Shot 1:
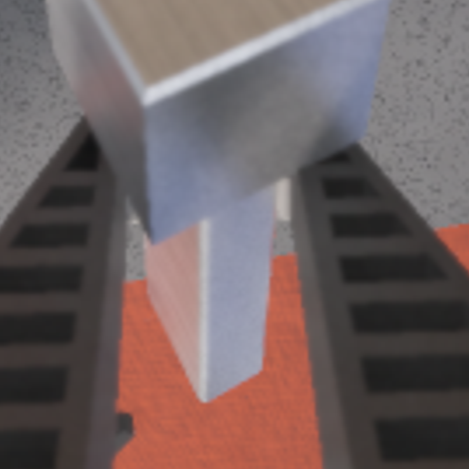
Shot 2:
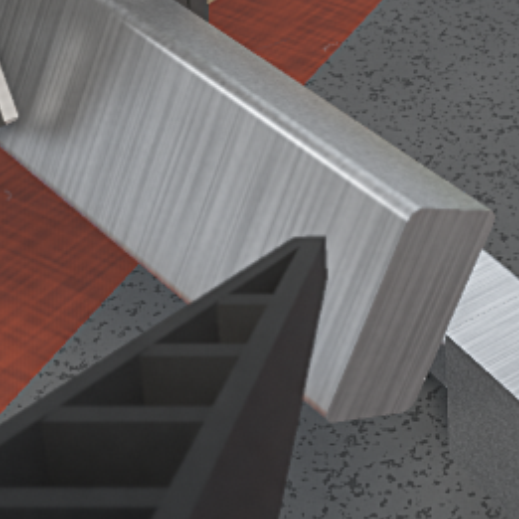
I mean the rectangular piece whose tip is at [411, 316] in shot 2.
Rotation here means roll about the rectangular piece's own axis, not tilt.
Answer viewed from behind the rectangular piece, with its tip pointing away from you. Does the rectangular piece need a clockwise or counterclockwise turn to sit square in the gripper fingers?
clockwise
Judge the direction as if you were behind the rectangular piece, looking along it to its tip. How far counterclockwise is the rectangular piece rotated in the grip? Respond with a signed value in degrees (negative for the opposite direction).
27
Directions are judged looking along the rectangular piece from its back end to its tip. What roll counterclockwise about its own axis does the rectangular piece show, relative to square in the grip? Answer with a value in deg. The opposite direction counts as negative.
27
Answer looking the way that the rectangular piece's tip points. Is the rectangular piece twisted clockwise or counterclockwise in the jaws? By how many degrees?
27 degrees counterclockwise
